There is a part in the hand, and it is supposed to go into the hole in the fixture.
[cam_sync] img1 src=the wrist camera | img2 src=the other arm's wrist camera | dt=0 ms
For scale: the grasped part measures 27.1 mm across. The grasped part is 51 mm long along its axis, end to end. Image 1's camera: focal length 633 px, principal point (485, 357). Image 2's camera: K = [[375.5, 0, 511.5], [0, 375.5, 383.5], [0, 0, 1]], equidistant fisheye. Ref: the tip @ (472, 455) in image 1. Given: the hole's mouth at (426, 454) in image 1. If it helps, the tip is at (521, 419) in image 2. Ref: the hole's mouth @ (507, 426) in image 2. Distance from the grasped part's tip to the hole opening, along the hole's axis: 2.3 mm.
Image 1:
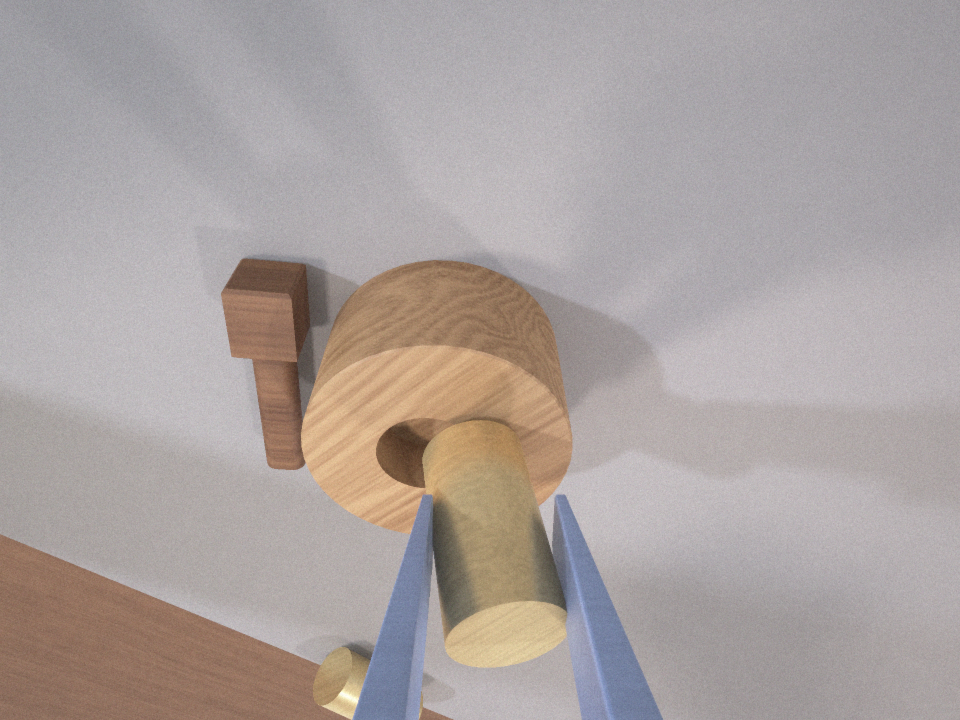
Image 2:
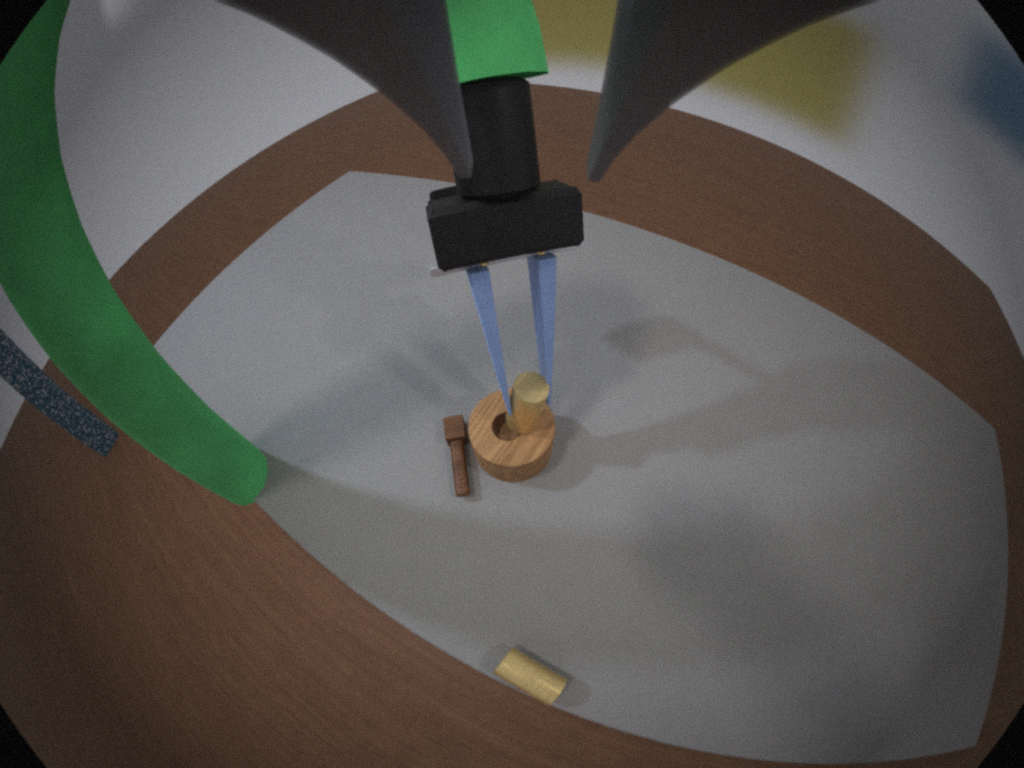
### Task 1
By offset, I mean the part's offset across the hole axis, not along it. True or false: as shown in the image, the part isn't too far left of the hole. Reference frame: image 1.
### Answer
True

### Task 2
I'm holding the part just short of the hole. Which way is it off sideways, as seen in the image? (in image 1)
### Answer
Right.

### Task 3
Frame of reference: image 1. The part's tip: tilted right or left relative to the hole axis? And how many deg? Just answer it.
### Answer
Left, 9 degrees

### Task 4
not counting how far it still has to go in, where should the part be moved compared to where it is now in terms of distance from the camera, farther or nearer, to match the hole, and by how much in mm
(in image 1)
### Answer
farther, 3 mm

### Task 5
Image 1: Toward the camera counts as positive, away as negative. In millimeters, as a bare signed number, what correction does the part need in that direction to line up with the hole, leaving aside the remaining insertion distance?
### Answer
-3

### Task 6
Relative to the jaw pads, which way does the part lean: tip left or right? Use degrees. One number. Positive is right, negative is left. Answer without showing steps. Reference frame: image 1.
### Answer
-9

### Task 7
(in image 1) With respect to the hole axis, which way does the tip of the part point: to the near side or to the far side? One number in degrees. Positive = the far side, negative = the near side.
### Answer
-1
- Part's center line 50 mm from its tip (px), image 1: (508, 632)
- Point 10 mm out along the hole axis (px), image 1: (424, 482)
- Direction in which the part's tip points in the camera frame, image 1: [-0.17, -0.63, 0.76]
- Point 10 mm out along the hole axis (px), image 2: (507, 420)
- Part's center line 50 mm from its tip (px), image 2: (531, 387)
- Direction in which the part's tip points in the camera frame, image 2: [-0.12, 0.55, 0.83]
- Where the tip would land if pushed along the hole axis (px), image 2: (521, 420)
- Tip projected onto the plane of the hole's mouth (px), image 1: (472, 449)

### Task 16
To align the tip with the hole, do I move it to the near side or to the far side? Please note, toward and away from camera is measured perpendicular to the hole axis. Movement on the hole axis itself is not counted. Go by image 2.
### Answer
Near side
